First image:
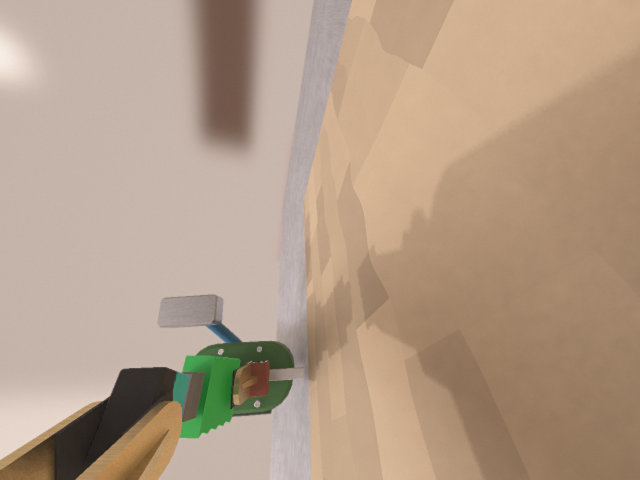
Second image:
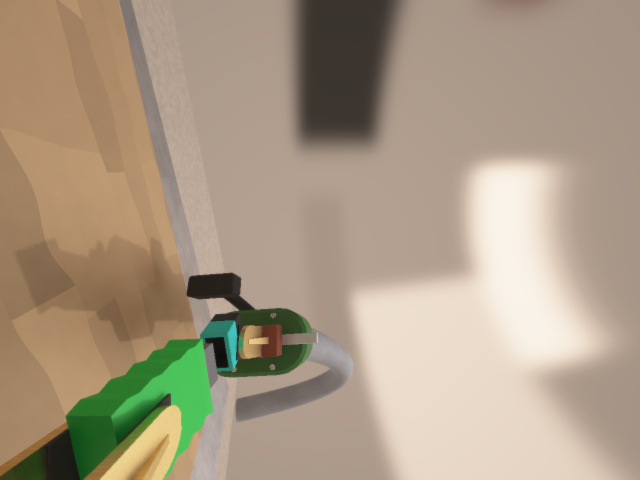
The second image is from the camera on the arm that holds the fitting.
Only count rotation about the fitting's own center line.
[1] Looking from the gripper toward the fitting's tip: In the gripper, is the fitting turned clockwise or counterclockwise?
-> counterclockwise
